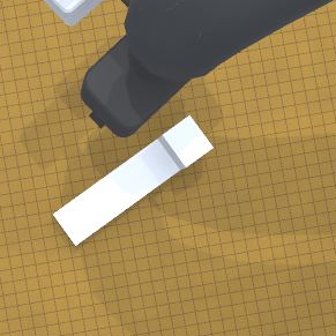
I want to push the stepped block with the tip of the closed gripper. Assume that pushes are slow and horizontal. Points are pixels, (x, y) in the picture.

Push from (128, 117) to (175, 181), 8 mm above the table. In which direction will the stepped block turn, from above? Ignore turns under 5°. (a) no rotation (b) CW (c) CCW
b
